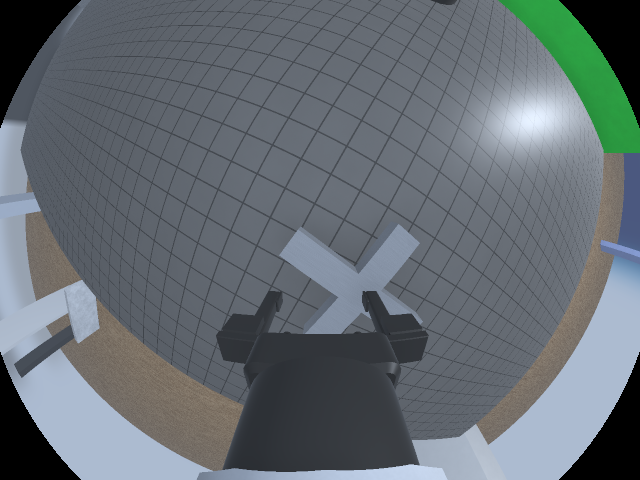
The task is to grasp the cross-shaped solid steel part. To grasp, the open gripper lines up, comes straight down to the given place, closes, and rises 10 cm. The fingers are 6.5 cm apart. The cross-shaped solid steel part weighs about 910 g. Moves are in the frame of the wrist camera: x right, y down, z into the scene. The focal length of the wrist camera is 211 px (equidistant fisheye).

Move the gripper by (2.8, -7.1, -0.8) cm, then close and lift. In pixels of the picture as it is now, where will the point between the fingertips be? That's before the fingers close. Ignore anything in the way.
(358, 207)

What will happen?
The fingers miss it, and close on air.

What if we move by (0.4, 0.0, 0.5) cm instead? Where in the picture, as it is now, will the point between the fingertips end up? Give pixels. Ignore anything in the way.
(326, 295)

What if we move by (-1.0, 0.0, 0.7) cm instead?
(310, 294)

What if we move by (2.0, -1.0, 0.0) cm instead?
(346, 285)

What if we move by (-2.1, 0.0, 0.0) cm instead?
(297, 296)
